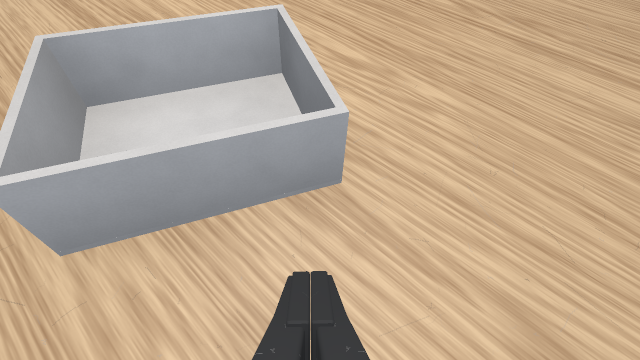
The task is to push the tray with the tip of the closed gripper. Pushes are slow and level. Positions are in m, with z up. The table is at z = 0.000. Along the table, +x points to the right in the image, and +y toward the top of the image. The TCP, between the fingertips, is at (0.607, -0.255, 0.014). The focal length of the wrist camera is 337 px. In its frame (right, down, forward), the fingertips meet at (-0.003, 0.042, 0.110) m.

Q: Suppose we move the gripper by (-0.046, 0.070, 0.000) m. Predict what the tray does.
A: It slides along with almost no turn.

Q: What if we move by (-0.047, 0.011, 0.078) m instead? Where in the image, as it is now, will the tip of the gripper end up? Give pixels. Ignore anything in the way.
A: (28, 81)

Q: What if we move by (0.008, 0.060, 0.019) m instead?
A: (334, 139)

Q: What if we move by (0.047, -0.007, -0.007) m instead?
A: (451, 337)
